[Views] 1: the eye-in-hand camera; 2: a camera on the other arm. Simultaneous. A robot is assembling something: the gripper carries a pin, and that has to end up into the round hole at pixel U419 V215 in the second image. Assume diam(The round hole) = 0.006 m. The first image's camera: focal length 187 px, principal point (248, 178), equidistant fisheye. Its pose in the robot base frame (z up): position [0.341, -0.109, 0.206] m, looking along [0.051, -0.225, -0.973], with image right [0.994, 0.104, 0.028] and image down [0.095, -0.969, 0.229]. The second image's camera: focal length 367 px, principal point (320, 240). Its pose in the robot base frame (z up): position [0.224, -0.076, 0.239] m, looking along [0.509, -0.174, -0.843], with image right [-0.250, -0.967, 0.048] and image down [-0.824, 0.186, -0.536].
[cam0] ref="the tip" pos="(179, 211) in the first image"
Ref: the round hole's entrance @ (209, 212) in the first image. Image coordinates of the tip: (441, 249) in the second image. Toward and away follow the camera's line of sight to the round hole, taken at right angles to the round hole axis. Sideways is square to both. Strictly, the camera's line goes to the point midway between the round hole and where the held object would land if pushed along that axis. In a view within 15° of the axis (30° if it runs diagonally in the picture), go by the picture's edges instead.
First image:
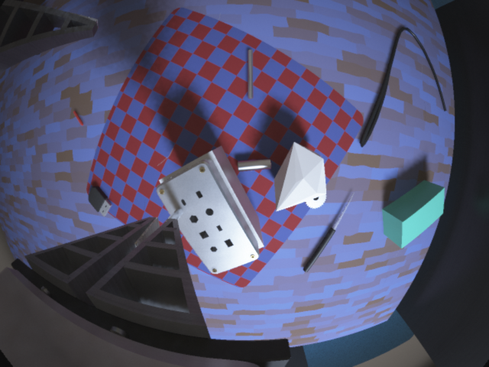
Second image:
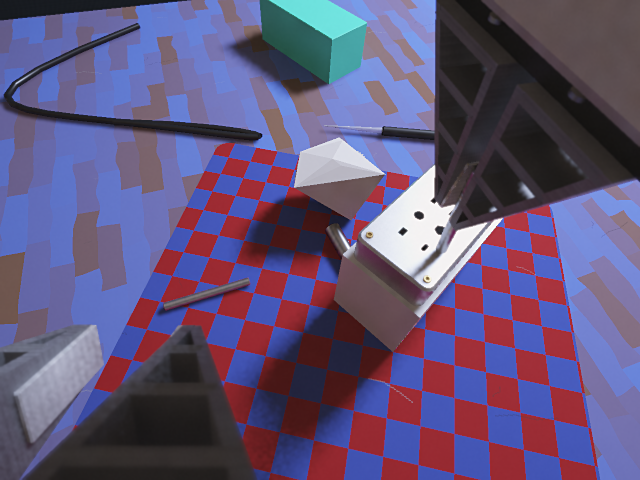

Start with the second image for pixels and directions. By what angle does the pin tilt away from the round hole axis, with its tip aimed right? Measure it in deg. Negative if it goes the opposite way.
3.8
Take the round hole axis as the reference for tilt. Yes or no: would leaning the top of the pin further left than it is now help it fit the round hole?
no
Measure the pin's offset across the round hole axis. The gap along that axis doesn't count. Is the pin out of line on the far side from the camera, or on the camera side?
On the camera side, 14 mm.
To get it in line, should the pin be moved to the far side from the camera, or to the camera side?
To the far side from the camera, 14 mm.
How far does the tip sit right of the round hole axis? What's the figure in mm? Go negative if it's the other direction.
18
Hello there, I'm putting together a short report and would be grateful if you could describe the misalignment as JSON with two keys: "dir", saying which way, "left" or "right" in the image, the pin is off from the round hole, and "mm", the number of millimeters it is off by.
{"dir": "right", "mm": 18}
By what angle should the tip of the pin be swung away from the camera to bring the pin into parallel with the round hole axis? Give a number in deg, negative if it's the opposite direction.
-2.5
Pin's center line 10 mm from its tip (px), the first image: (175, 216)
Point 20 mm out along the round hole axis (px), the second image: (430, 191)
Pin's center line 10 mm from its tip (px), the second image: (446, 238)
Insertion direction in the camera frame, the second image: [-0.05, 0.54, 0.84]
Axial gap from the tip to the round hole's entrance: 0 mm
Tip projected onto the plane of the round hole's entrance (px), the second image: (440, 249)
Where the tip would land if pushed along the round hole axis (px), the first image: (179, 211)
